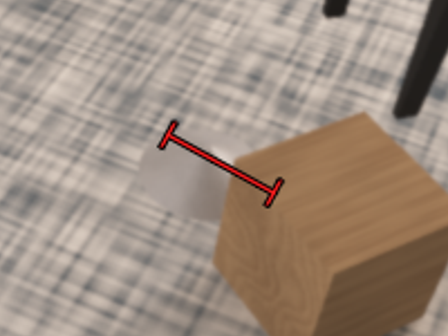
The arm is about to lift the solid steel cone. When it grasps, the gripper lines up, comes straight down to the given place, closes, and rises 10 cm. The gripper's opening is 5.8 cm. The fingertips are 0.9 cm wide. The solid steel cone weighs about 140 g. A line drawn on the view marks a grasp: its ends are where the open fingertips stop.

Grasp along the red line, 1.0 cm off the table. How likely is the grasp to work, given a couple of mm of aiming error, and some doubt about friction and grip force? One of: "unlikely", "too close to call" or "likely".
unlikely
